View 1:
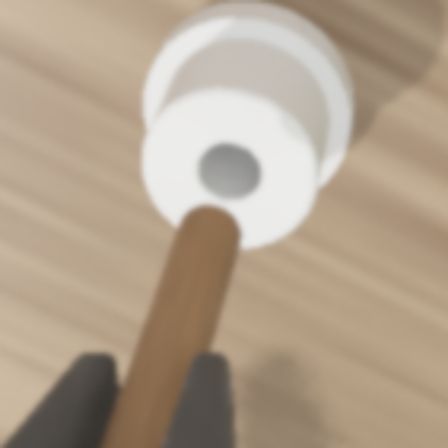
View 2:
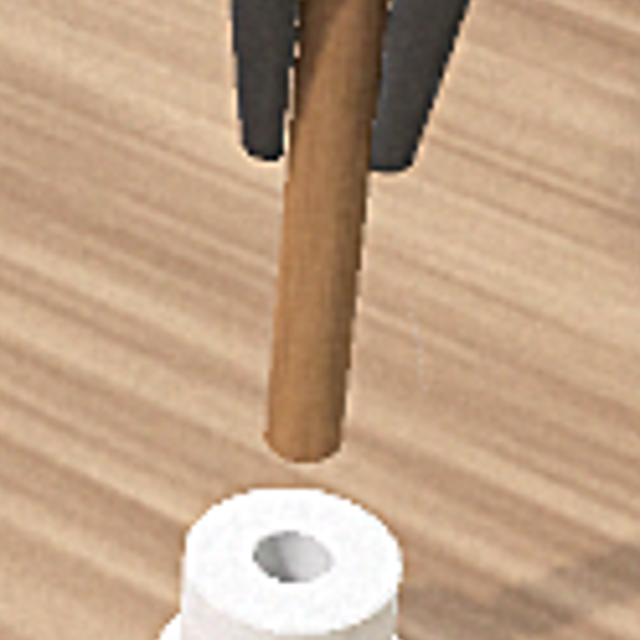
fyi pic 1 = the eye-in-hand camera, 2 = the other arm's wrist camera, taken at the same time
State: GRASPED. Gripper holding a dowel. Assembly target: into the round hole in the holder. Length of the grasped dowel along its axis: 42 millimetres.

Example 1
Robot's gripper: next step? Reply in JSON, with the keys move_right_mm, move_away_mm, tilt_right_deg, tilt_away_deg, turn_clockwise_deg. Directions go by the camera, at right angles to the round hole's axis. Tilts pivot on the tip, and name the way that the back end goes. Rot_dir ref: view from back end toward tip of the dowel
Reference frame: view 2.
{"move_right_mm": 0.1, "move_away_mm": 0.0, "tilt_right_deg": 0, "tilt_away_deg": 0, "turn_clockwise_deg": 0}
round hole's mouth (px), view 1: (229, 172)
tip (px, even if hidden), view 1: (211, 228)
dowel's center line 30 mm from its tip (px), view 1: (150, 423)
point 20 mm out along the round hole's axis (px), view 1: (196, 281)
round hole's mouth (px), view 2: (293, 555)
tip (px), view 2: (302, 444)
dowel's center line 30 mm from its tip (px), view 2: (335, 92)
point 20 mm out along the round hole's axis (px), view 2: (313, 344)
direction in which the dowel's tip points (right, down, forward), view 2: [-0.03, 0.76, 0.65]
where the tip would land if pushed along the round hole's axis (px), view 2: (292, 555)
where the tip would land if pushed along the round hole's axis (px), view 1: (228, 172)
